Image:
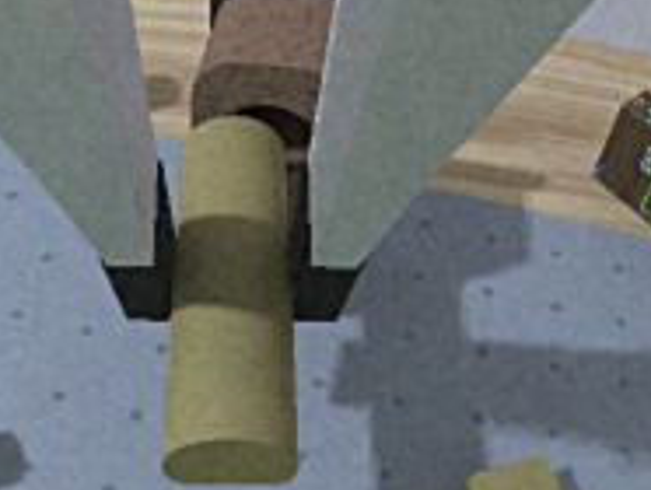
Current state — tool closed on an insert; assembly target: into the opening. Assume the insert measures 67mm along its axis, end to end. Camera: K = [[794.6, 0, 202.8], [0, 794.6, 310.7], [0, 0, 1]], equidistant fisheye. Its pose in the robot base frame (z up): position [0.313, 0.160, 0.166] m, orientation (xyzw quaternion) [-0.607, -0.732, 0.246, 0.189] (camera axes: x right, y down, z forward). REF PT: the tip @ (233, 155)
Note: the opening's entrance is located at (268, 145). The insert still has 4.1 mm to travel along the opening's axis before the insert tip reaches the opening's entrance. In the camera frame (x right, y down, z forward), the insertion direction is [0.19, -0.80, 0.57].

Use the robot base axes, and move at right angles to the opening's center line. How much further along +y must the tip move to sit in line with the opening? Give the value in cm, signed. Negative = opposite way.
0.66
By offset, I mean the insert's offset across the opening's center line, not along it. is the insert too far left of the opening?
yes
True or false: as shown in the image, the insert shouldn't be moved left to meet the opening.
True
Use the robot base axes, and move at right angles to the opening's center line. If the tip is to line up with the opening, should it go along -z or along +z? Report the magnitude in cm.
0.00 cm
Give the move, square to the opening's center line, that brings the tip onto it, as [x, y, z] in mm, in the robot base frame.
[0.0, 6.6, 0.0]
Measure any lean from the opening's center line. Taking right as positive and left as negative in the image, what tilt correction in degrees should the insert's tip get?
9°
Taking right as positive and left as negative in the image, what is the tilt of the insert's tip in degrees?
-9°
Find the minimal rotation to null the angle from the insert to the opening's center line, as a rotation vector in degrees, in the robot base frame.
[0, -1, -9]
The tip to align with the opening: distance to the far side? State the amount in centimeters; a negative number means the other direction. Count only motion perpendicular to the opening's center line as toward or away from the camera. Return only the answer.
-0.09
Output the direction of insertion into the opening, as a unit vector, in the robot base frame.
[-1.00, 0.00, 0.00]
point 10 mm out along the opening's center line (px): (261, 179)
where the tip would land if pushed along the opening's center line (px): (236, 141)
